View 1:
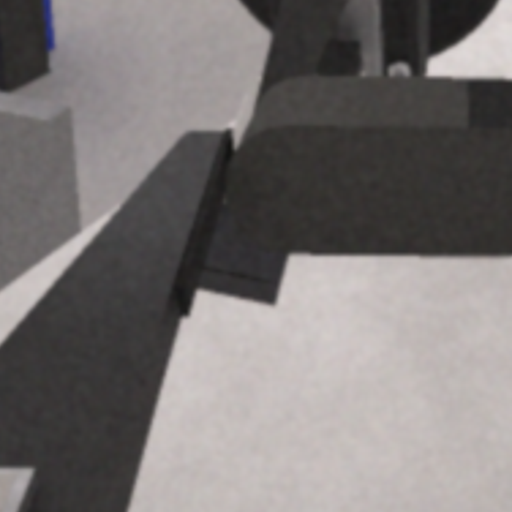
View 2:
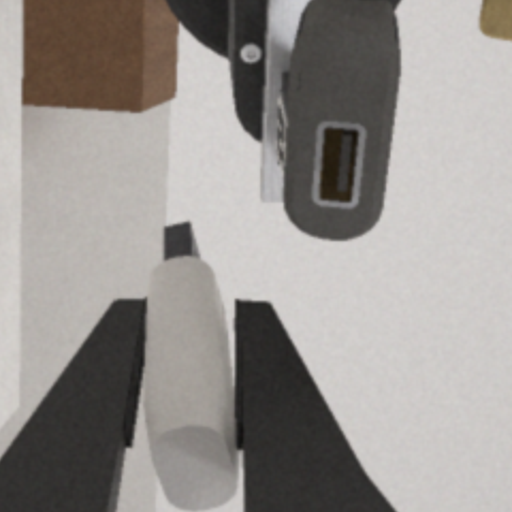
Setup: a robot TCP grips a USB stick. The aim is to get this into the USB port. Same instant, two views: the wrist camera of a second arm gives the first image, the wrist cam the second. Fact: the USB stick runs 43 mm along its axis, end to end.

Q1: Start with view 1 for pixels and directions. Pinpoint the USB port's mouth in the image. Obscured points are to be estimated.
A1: (372, 126)
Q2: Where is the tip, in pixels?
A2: (233, 286)
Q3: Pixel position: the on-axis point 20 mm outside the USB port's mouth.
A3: (383, 68)
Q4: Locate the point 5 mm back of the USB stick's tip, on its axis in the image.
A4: (242, 258)
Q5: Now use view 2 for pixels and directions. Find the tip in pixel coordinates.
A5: (185, 253)
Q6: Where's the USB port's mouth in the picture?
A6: (338, 165)
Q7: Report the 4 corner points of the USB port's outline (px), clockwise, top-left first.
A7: (324, 126), (359, 129), (351, 203), (318, 199)
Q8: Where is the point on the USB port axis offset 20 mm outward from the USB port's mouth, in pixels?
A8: (332, 245)
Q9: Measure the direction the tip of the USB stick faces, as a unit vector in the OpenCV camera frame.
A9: [-0.07, -0.42, 0.91]
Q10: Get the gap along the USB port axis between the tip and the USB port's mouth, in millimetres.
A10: 0.6 mm
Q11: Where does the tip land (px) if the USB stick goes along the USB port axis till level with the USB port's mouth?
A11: (186, 251)
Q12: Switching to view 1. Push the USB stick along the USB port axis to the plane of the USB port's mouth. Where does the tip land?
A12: (232, 289)
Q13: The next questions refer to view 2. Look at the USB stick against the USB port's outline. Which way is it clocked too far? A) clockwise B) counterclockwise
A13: B
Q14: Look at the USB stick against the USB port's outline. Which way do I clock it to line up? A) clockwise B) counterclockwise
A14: A
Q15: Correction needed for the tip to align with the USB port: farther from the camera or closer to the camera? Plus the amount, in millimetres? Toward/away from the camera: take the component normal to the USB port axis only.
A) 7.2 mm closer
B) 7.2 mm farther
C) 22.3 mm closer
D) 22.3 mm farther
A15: C
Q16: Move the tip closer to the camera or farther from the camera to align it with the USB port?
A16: Closer
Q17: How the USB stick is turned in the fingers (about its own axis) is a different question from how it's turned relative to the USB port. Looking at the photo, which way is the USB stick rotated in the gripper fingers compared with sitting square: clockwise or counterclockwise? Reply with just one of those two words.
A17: counterclockwise
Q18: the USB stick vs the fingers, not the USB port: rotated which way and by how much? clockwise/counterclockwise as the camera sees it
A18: counterclockwise, 13°
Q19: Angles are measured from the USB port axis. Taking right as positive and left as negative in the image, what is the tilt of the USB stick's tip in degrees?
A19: -13°
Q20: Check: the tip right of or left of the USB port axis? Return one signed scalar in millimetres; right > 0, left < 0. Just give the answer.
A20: -19.9
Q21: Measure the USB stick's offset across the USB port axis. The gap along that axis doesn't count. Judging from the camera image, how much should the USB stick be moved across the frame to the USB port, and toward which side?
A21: 19.9 mm toward the right
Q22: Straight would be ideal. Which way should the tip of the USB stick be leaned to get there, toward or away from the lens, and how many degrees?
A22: Toward the lens, 5°
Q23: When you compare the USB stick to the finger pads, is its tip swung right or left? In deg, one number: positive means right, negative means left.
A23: -4
